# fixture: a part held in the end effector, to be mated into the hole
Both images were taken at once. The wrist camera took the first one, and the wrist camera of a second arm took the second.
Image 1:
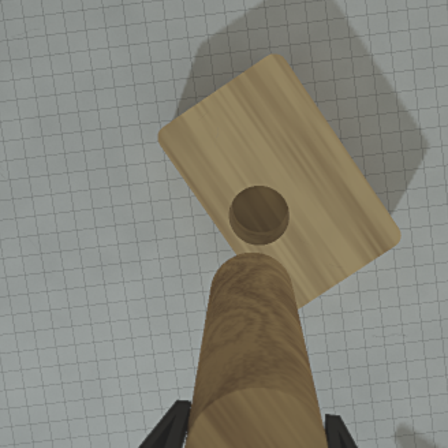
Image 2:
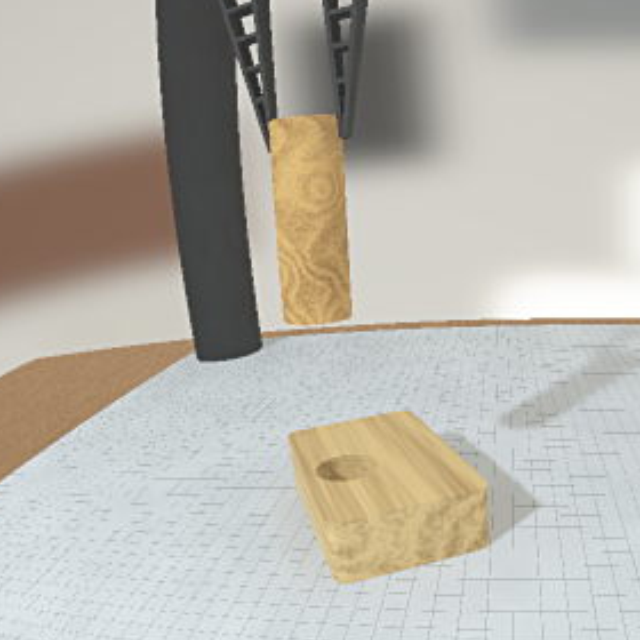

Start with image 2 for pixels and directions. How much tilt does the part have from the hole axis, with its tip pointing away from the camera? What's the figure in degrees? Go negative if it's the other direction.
1.3

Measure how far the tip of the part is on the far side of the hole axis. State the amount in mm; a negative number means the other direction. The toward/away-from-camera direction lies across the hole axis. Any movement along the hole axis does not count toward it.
-7.5

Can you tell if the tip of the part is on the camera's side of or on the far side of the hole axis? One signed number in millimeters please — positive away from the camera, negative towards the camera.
-7.5

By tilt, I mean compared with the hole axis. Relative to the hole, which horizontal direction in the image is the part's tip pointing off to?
Left

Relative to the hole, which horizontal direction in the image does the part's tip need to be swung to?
Right
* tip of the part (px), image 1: [251, 292]
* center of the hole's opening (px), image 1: [259, 215]
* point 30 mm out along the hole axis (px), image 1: [257, 233]
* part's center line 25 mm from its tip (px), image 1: [252, 324]
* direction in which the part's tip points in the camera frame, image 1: [-0.05, -0.08, 1.00]
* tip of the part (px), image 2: [317, 317]
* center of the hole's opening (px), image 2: [346, 467]
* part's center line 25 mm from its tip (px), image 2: [313, 260]
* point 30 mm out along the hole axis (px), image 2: [338, 409]
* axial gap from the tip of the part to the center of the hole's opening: 75.3 mm
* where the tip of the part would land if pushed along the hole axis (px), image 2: [338, 475]
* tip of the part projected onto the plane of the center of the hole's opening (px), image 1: [257, 232]
